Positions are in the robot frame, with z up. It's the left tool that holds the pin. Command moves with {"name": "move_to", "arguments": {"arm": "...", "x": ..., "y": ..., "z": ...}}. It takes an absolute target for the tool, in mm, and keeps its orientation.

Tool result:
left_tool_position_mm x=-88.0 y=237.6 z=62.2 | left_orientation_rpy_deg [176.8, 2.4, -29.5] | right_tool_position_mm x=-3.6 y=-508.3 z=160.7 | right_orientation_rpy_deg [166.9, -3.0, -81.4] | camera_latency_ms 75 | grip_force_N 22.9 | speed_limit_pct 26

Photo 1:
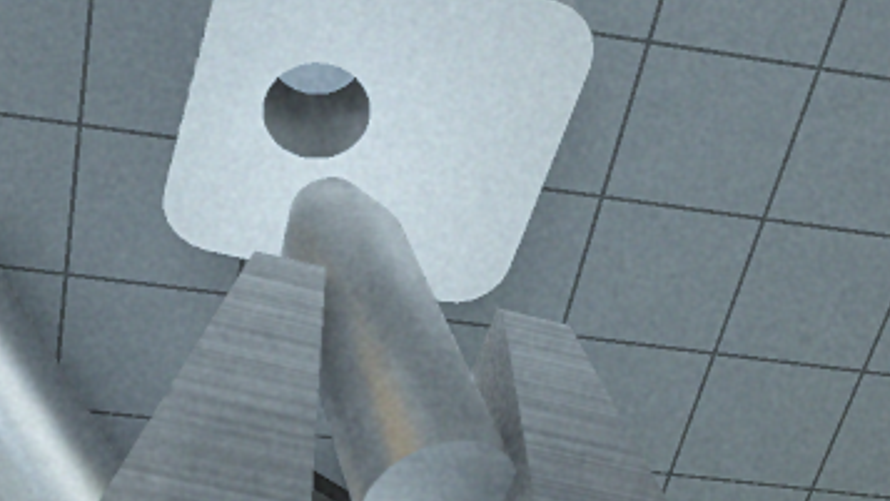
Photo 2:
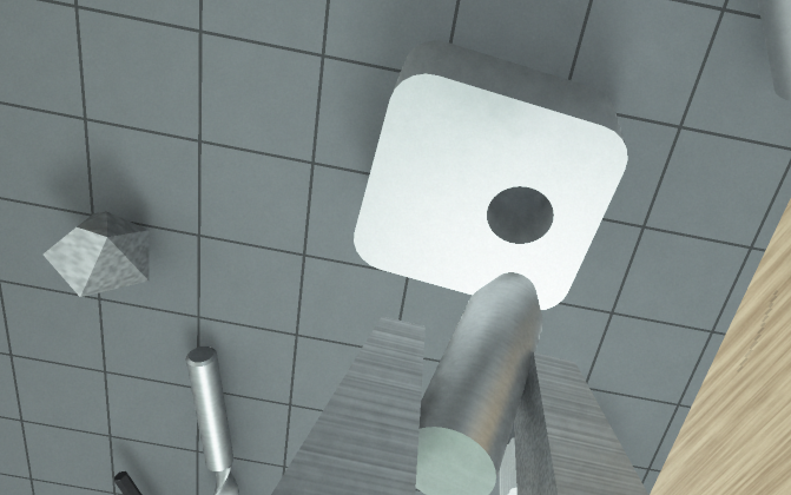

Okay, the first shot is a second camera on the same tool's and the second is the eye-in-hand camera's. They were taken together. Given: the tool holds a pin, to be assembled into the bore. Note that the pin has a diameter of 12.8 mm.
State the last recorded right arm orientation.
[166.9, -3.0, -81.4]

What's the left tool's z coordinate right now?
62.2

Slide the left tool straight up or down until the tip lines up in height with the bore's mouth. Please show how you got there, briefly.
Now at x=-88.0 y=237.6 z=62.2
Move by x=0.0 y=0.0 z=-24.1
x: -88.0 + 0.0 = -88.0
y: 237.6 + 0.0 = 237.6
z: 62.2 - 24.1 = 38.1
Answer: {"name": "move_to", "arguments": {"arm": "left", "x": -88.0, "y": 237.6, "z": 38.1}}
